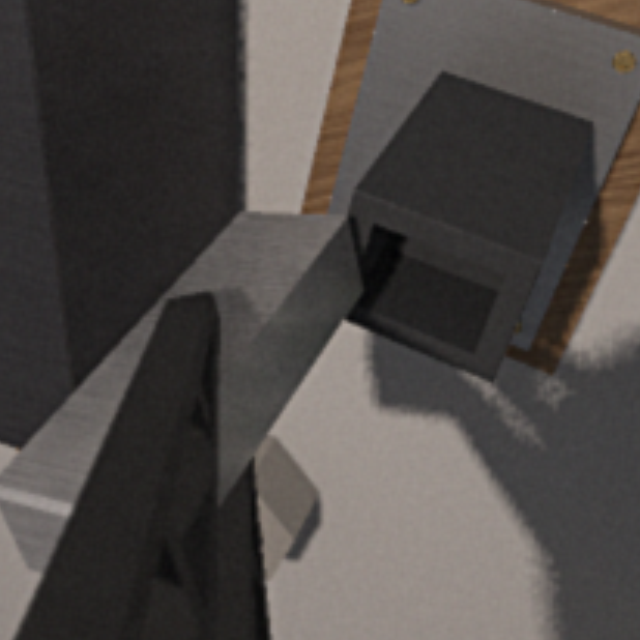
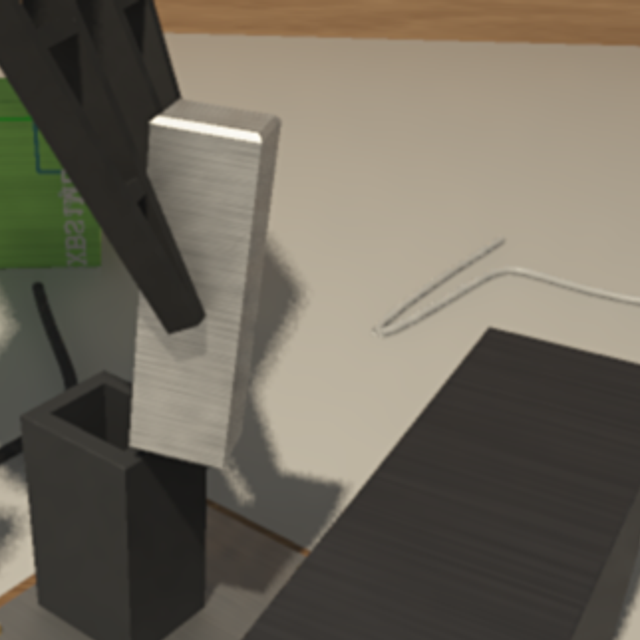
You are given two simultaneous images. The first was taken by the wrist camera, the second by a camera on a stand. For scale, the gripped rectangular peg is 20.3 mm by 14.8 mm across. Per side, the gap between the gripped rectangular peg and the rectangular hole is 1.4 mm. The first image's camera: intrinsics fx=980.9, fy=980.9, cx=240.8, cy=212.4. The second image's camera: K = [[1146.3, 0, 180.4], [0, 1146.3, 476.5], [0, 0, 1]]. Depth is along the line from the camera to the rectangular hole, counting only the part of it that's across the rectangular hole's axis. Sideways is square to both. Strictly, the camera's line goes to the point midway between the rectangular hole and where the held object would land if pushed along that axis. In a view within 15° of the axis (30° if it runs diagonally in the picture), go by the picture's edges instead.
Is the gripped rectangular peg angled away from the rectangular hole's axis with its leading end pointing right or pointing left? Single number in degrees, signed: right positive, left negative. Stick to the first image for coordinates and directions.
1
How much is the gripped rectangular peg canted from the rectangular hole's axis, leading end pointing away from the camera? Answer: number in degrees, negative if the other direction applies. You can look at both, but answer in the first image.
-5
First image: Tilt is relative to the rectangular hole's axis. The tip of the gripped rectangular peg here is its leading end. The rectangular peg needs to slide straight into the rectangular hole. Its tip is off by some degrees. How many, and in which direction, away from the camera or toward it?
5 degrees, toward the camera.
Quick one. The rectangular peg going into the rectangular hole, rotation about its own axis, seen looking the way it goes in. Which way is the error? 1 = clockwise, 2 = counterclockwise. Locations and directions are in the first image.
2
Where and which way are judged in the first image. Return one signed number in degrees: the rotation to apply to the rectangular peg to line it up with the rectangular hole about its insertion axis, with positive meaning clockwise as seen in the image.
23
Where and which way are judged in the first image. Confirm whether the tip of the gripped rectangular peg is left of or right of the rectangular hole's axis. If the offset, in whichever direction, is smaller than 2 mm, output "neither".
left
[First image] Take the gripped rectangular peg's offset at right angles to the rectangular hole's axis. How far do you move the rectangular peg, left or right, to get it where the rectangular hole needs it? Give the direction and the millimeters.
21.0 mm right
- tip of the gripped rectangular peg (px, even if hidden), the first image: (304, 247)
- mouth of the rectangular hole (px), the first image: (424, 289)
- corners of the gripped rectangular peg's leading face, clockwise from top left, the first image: (250, 213), (345, 218), (359, 282), (266, 274)
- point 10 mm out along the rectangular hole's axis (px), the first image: (407, 321)
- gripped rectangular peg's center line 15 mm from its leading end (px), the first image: (265, 296)
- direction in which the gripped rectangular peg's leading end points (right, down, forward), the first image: [0.47, -0.51, 0.73]
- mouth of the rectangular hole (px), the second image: (113, 415)
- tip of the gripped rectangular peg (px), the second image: (186, 443)
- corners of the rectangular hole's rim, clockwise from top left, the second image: (49, 413), (104, 383), (178, 417), (124, 451)
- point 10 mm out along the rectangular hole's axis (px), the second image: (112, 376)
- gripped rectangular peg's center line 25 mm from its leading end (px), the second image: (196, 338)
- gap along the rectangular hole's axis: 2.0 mm
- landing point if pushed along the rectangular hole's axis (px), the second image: (186, 451)
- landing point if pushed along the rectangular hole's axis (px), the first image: (308, 241)
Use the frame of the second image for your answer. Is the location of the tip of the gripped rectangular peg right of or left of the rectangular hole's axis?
right
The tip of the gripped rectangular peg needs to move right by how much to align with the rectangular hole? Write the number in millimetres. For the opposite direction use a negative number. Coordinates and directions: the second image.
-15.6
